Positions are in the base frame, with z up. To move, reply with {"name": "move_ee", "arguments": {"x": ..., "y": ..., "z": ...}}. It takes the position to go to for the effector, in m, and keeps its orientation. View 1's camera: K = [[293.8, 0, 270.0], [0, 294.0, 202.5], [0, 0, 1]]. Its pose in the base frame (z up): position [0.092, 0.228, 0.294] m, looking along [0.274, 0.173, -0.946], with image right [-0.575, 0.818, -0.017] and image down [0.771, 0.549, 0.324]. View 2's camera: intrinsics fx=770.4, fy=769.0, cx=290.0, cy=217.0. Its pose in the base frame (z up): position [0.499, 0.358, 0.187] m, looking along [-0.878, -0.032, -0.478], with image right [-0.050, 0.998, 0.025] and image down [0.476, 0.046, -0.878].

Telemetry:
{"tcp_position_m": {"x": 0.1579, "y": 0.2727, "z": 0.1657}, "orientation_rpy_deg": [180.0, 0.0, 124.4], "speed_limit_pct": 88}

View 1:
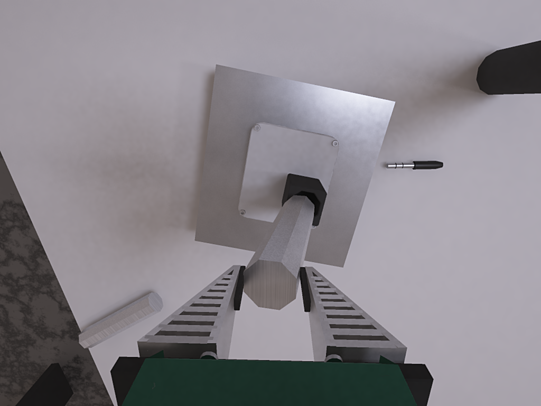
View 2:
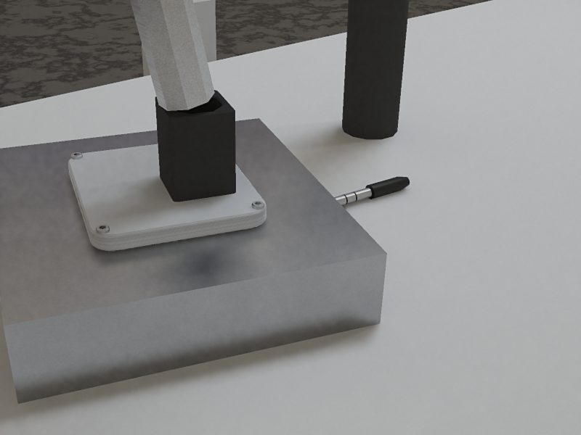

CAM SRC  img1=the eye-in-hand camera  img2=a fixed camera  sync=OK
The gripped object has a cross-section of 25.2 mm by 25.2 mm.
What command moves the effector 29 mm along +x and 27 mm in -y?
{"name": "move_ee", "arguments": {"x": 0.1869, "y": 0.2457, "z": 0.1657}}
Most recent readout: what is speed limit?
88%
